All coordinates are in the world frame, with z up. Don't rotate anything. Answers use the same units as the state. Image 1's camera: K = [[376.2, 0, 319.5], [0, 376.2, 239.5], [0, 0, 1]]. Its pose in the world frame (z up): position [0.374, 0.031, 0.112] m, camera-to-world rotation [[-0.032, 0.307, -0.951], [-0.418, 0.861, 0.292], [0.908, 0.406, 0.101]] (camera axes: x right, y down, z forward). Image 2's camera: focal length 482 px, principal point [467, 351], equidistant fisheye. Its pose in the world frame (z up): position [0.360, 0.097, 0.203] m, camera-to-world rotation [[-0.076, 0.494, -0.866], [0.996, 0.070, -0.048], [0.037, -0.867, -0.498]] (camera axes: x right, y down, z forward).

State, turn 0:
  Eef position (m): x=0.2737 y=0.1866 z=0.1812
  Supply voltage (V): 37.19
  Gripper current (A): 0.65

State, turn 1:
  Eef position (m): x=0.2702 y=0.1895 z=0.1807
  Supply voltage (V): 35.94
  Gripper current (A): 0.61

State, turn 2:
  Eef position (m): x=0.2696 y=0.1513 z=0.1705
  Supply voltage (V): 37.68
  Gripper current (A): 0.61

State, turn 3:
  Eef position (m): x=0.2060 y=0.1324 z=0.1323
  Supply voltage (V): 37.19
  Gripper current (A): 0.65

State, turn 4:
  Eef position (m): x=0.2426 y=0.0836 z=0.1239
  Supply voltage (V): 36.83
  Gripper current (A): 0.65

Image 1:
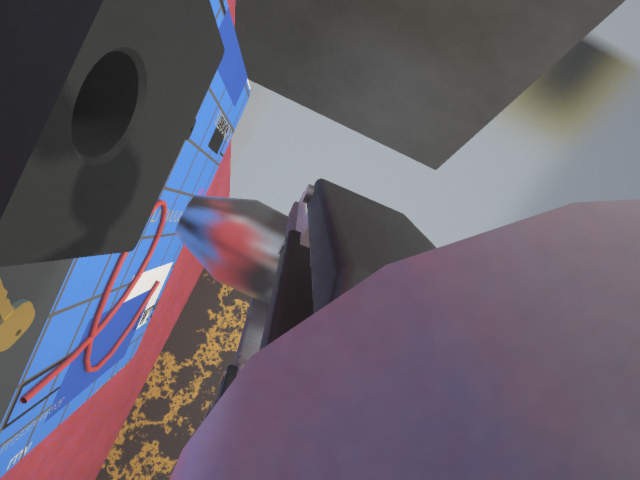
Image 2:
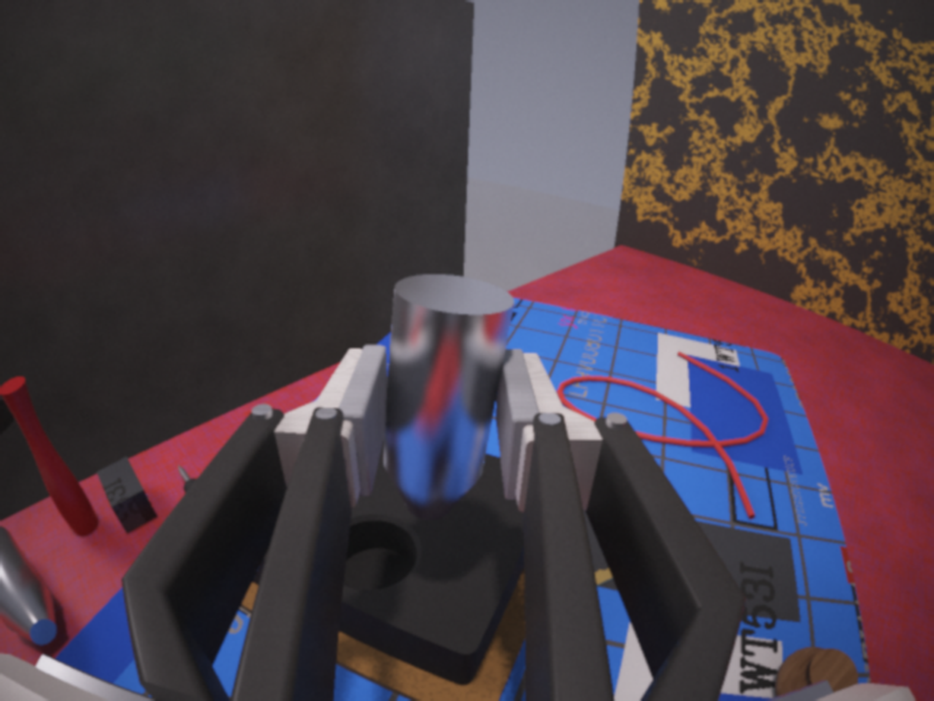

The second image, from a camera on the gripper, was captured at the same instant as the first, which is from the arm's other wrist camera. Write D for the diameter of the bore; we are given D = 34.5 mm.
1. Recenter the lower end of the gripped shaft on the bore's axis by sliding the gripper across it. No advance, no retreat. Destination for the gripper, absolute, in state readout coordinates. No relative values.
x=0.2420 y=0.0611 z=0.1239
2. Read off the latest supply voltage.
36.83 V
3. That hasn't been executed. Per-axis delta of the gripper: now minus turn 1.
x=-0.0276 y=-0.1059 z=-0.0568
